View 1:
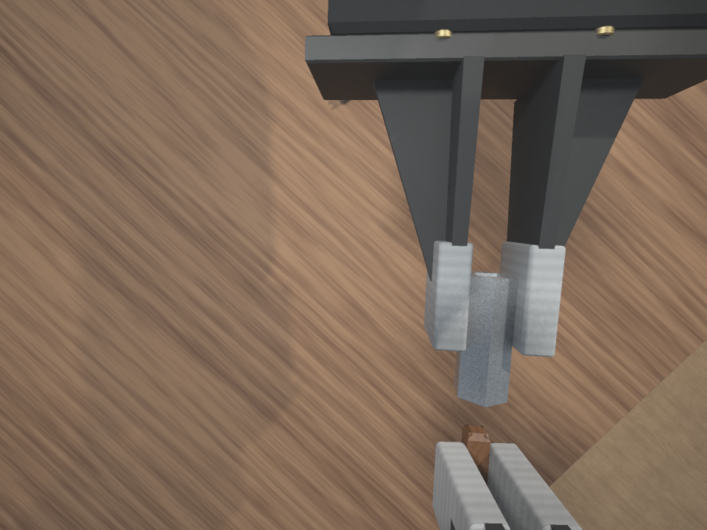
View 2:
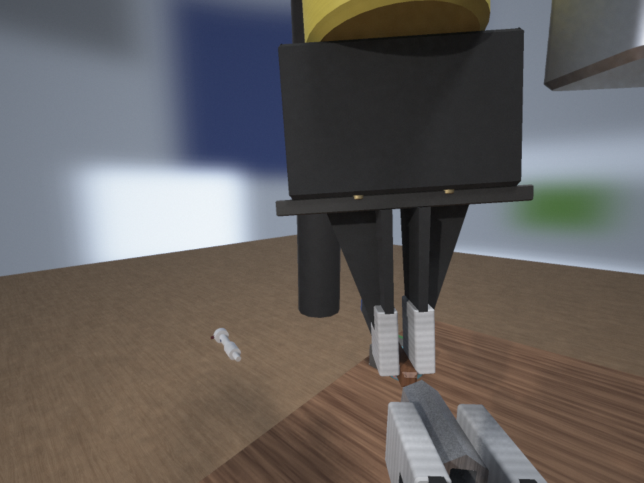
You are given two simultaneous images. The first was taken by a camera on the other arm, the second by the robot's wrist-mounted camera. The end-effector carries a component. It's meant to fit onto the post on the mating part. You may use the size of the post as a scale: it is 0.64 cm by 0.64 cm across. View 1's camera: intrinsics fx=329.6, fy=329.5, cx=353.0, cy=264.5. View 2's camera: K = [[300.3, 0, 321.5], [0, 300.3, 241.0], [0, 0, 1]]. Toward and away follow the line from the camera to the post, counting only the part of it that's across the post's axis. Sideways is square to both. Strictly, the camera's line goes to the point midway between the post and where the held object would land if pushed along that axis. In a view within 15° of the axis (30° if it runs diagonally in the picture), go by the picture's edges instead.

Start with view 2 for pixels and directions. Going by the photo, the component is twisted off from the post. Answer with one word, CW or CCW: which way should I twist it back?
CCW
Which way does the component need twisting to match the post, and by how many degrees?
Counterclockwise, 5°
